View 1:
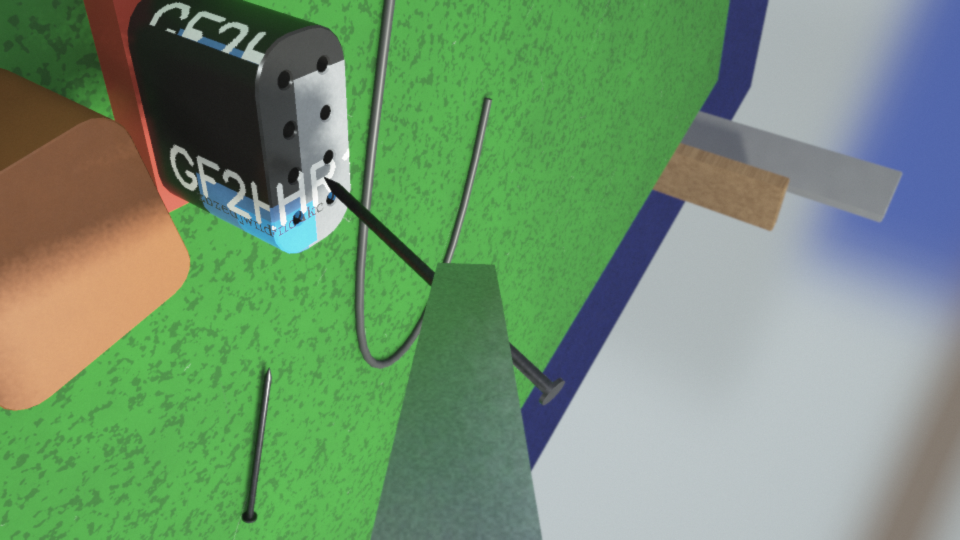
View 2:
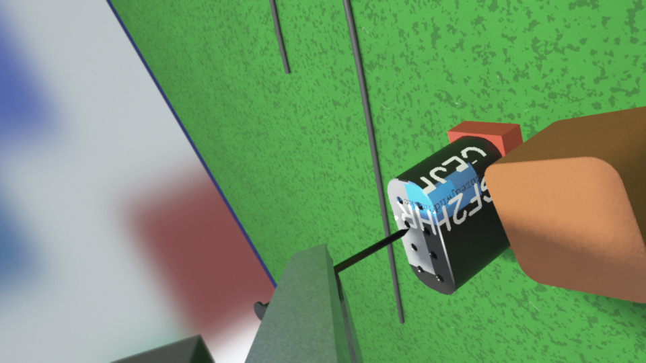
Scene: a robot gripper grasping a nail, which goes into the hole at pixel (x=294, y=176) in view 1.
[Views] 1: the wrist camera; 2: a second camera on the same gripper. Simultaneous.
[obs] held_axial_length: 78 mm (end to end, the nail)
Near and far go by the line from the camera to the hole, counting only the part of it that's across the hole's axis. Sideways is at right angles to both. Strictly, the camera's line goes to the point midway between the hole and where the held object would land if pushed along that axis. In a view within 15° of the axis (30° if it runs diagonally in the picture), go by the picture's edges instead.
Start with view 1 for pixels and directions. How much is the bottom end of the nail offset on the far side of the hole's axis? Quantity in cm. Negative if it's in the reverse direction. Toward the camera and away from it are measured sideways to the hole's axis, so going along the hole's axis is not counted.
0.6
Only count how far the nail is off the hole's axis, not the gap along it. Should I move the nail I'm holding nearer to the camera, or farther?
I should move it nearer.
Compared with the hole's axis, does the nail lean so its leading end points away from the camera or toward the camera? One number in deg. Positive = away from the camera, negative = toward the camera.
0
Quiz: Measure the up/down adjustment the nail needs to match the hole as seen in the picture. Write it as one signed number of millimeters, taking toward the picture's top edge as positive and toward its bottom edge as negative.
-3 mm
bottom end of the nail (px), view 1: (324, 177)
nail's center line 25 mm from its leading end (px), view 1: (388, 237)
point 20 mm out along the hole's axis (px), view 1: (357, 203)
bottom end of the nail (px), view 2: (408, 229)
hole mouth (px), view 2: (426, 231)
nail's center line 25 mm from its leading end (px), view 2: (369, 250)
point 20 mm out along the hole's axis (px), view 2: (391, 256)
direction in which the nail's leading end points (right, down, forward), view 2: [0.74, -0.28, 0.62]
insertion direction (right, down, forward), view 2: [0.79, -0.45, 0.40]
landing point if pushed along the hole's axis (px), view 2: (415, 224)
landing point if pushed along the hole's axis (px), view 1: (313, 172)
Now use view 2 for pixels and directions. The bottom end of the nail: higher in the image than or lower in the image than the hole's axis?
higher
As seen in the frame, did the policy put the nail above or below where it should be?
Above
